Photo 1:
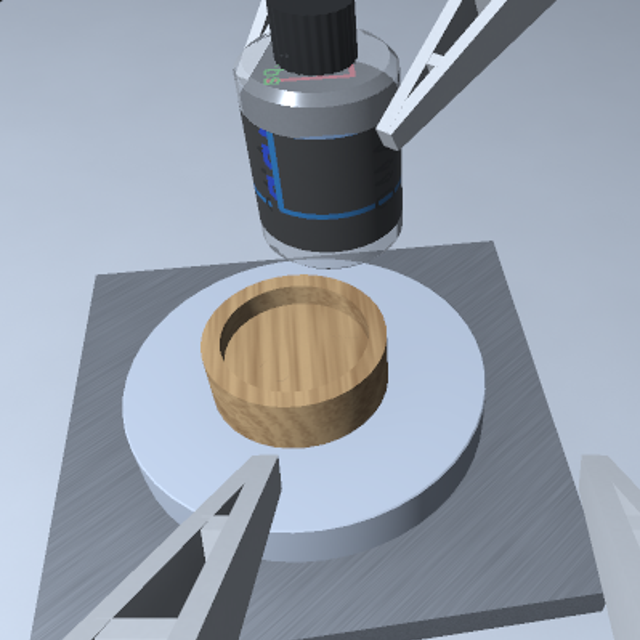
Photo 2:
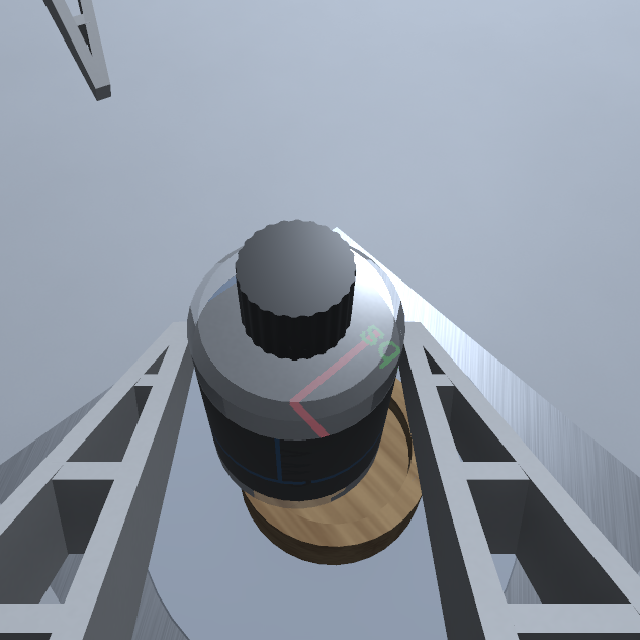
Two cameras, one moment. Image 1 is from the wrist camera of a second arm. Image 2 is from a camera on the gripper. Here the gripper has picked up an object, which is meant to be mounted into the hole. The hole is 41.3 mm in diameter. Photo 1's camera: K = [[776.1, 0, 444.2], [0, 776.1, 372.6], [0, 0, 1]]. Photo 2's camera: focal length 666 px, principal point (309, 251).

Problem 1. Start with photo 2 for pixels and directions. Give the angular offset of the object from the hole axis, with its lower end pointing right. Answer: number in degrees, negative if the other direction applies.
-1

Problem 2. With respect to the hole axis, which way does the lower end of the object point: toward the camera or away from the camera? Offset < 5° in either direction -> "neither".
neither

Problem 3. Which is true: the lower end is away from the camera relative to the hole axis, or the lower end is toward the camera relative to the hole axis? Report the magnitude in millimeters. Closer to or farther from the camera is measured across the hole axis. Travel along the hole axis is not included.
Toward, 10.9 mm
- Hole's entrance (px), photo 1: (294, 335)
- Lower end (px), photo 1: (333, 229)
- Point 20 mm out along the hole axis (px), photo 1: (286, 282)
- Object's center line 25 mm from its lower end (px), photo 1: (324, 140)
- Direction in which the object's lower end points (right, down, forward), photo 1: [-0.03, 0.67, 0.74]
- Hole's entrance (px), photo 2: (332, 441)
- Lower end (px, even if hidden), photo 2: (297, 427)
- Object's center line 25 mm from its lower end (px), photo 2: (296, 370)
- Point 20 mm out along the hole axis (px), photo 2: (335, 408)
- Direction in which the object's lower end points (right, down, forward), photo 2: [-0.01, 0.61, 0.79]
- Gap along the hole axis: 34.2 mm
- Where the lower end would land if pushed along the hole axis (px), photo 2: (299, 482)
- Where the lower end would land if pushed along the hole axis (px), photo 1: (342, 325)

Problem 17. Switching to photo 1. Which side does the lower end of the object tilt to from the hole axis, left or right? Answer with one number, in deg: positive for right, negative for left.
0
